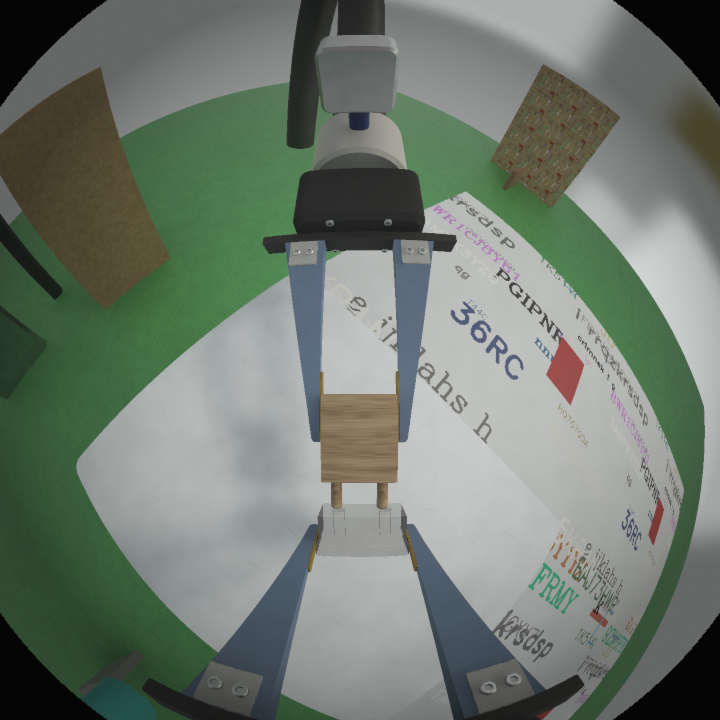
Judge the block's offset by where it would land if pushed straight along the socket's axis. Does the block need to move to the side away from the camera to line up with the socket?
No
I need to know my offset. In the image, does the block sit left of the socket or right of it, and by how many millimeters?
Left of it, 1.6 mm
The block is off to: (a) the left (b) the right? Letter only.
a
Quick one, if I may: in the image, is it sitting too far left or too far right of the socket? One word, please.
left
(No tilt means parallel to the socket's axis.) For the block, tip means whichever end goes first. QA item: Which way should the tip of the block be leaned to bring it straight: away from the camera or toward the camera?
The tip should be leaned 2° away from the camera.
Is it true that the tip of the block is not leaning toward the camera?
No
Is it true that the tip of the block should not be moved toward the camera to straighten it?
Yes
